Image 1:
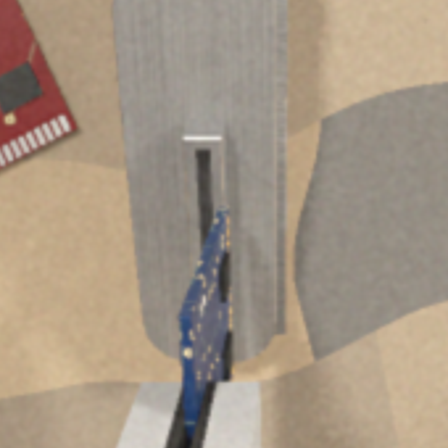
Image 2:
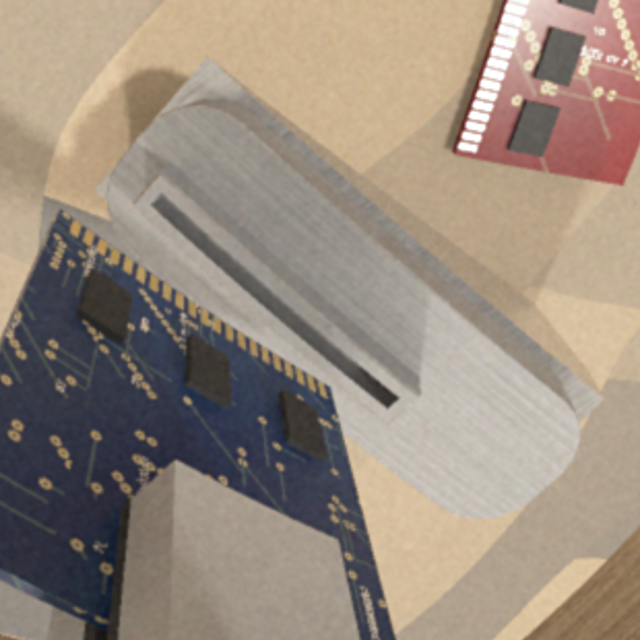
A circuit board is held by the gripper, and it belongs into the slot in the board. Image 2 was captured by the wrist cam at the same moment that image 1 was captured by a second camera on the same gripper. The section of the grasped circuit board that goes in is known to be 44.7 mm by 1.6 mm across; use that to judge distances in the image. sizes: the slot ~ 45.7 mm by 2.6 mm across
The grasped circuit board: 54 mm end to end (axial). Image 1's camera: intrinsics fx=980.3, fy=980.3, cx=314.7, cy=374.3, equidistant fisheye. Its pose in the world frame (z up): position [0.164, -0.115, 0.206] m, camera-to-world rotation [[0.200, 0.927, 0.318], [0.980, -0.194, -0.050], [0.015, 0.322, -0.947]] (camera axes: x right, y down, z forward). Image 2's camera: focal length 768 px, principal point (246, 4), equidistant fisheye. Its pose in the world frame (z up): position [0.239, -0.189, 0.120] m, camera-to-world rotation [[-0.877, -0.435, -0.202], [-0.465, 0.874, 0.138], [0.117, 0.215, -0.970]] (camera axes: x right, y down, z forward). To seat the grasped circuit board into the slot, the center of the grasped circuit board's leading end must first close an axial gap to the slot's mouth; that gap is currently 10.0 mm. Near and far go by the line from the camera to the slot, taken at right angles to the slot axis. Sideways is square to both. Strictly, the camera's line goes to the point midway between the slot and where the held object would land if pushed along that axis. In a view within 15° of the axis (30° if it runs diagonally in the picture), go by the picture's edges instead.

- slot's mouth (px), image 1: (208, 258)
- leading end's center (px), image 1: (227, 327)
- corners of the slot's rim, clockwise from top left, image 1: (195, 148), (210, 148), (220, 353), (207, 353)
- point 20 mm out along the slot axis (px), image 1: (199, 326)
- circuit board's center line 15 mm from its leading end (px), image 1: (220, 360)
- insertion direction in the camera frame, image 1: [-0.01, -0.66, 0.75]
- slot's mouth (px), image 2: (275, 305)
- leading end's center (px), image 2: (198, 310)
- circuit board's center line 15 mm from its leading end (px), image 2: (198, 377)
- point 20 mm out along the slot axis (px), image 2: (250, 362)
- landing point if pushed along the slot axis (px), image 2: (215, 286)
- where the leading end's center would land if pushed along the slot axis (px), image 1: (230, 293)
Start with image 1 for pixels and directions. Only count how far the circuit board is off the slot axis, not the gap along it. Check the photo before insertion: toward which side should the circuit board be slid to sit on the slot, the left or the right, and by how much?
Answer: The left, 4.9 mm
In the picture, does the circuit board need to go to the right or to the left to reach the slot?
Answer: It needs to go to the left.
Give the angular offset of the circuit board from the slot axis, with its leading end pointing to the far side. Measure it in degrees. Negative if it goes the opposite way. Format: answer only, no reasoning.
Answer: +17.1
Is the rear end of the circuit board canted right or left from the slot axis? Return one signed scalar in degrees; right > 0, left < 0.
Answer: -3.1
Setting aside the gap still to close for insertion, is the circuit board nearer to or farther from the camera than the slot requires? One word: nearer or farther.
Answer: farther
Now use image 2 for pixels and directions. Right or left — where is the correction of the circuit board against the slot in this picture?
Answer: Right
